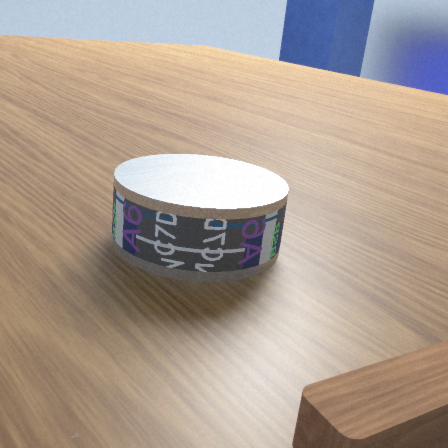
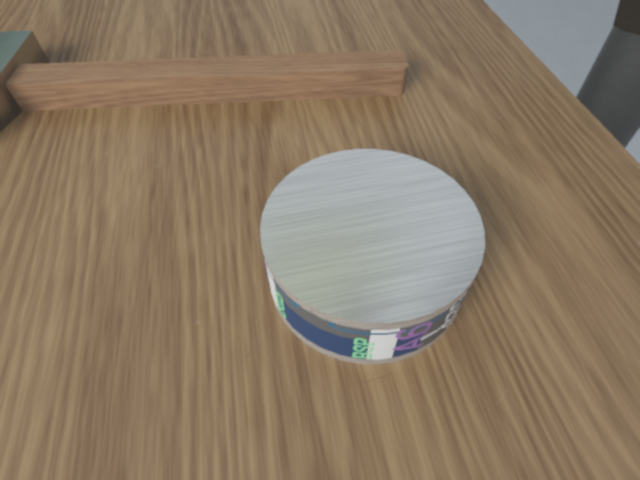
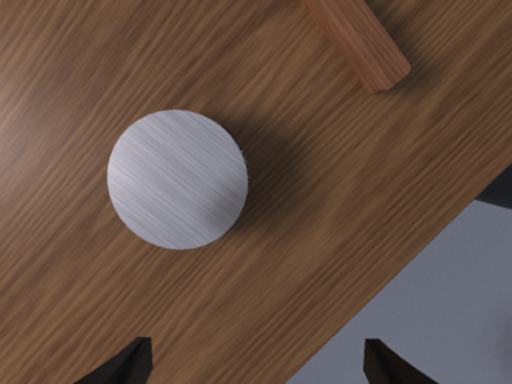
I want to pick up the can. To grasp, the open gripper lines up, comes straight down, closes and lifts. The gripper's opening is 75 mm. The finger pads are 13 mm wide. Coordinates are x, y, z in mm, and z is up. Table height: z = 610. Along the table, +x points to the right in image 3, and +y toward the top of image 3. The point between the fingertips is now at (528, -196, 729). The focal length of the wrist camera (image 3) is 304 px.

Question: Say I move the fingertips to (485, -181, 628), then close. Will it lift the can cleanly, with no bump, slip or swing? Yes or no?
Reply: No
